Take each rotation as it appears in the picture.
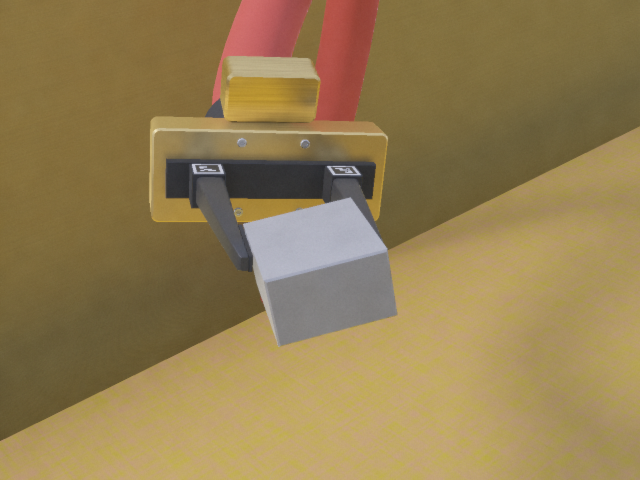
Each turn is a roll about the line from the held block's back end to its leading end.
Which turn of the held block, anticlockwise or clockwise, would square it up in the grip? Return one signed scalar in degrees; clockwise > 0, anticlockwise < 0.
15
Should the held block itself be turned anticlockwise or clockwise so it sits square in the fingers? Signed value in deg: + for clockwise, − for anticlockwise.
15
